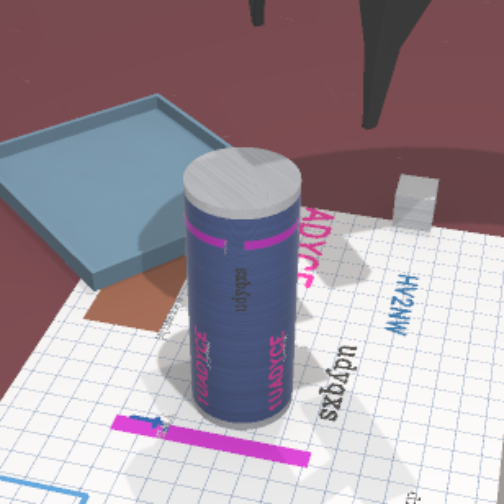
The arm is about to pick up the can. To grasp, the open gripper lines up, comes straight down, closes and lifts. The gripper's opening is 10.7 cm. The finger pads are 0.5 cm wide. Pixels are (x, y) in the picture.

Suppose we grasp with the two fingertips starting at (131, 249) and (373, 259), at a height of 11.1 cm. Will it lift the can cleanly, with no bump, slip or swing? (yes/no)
no
